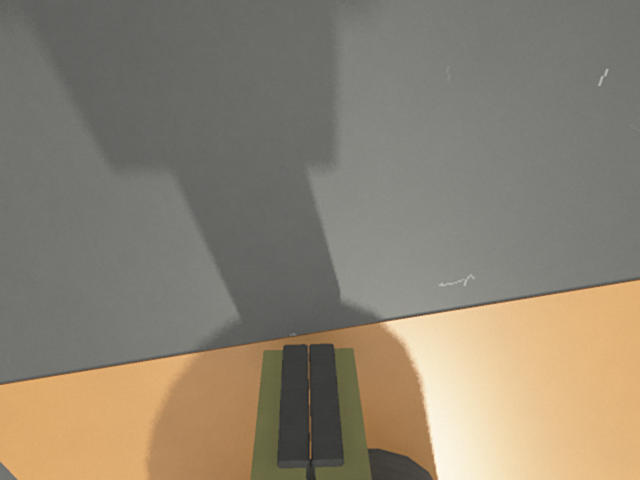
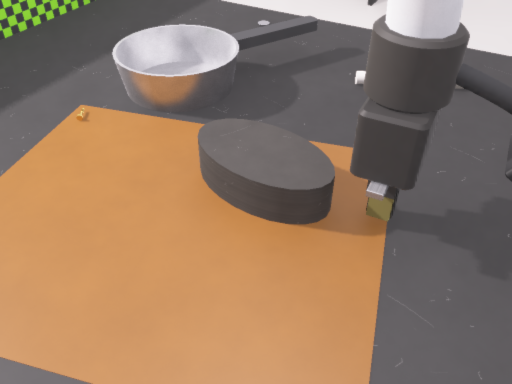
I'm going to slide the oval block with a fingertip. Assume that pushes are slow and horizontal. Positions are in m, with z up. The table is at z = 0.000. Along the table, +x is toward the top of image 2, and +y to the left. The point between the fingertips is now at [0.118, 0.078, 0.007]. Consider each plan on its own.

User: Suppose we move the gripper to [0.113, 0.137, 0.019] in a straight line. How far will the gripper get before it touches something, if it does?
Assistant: About 0.037 m

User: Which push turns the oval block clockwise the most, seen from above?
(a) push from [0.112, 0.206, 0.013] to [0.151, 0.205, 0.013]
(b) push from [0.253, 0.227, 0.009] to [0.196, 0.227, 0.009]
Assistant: (a)

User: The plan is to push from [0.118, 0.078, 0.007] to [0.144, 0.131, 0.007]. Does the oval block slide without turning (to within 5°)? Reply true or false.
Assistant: true

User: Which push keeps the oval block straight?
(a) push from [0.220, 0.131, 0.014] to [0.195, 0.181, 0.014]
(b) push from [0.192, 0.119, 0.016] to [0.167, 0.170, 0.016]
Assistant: (b)

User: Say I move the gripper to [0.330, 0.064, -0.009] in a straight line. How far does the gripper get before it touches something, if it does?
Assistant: About 0.089 m
